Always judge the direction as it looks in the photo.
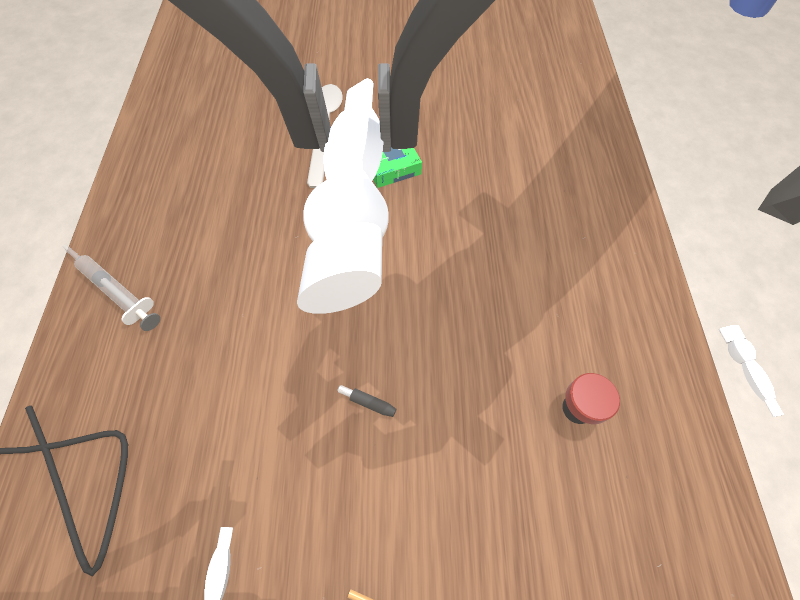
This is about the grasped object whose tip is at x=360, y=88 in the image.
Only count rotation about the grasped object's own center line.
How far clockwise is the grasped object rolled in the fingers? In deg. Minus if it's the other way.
-30
